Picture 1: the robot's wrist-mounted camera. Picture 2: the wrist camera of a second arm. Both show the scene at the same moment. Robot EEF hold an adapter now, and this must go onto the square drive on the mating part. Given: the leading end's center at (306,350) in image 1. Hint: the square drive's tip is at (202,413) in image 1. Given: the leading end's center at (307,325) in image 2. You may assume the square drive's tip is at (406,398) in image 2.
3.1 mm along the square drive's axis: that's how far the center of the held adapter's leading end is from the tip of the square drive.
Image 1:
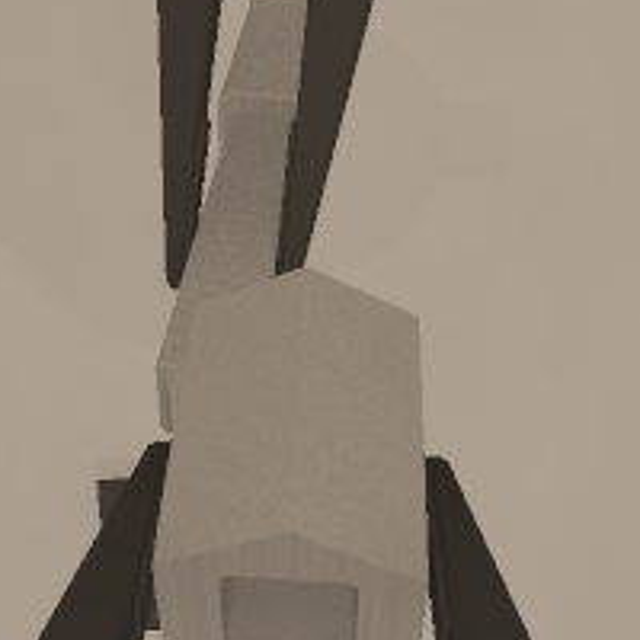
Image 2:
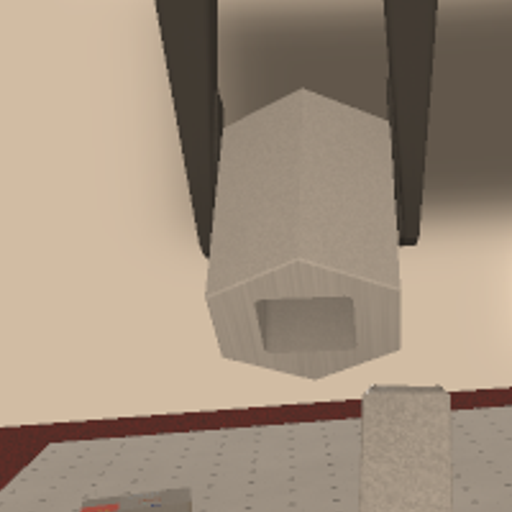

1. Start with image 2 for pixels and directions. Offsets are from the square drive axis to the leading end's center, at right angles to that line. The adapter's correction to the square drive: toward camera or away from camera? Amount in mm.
Away from camera, 15.7 mm.
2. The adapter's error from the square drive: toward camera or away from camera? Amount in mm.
Toward camera, 15.7 mm.
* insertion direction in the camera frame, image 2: [-0.02, 0.82, -0.57]
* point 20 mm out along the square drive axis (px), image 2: (407,284)
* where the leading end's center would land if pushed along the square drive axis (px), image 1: (308,331)
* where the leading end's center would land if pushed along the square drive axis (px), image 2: (305,346)
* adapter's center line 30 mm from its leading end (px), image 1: (290,594)
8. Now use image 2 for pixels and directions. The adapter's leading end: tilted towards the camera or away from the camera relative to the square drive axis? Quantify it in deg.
towards, 5°
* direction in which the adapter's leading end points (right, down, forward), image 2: [0.04, 0.76, -0.64]
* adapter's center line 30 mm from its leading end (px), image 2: (310,168)
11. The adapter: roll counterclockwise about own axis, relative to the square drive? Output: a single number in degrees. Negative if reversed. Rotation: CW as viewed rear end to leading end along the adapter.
0
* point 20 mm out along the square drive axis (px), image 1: (169,546)
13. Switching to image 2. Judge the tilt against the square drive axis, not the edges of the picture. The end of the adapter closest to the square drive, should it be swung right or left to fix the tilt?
It should be swung left.
